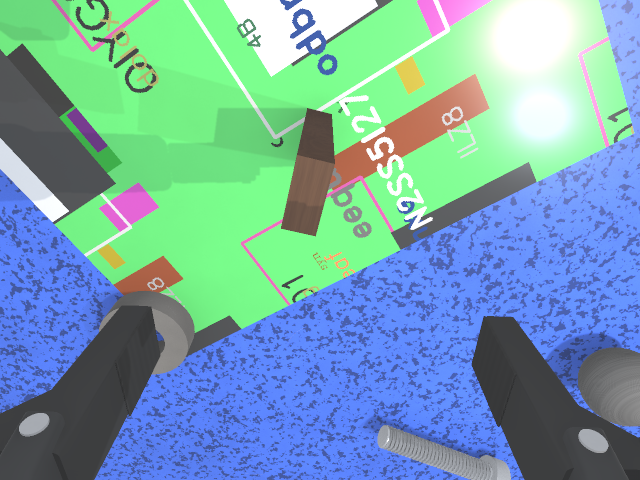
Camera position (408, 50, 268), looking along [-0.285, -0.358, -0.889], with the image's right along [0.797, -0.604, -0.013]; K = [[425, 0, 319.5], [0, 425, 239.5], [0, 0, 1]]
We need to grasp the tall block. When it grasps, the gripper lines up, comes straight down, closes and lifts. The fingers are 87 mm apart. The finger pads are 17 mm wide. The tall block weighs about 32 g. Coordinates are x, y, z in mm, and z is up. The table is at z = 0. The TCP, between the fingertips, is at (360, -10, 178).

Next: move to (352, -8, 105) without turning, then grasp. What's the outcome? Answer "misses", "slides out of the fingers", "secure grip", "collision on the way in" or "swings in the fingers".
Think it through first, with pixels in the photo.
Open fingertips: (201, 228) and (404, 234)
Their height above the table: 105 mm
Way in: clear.
Between the pads: nothing. They close 2 mm short of it.
Answer: misses

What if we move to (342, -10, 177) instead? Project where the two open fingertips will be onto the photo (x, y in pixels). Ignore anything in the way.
(113, 361) and (419, 370)

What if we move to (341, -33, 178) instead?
(170, 411) and (456, 419)

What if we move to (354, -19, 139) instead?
(200, 286) and (440, 293)
